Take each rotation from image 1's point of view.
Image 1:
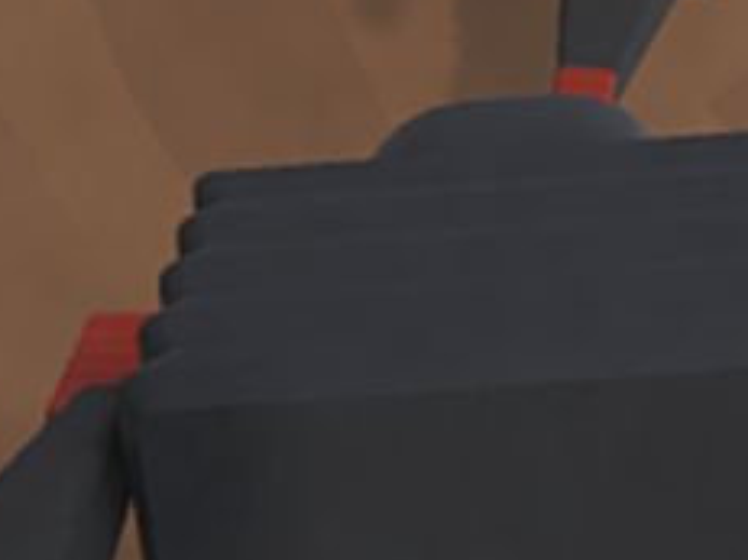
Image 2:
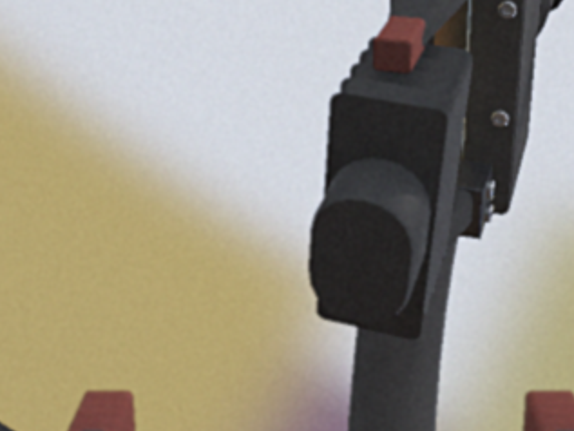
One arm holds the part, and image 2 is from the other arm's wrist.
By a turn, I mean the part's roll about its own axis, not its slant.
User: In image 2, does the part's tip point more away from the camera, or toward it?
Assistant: toward
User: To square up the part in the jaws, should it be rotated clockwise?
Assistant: yes
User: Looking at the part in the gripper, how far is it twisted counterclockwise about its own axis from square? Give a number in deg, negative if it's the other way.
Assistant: 4.5
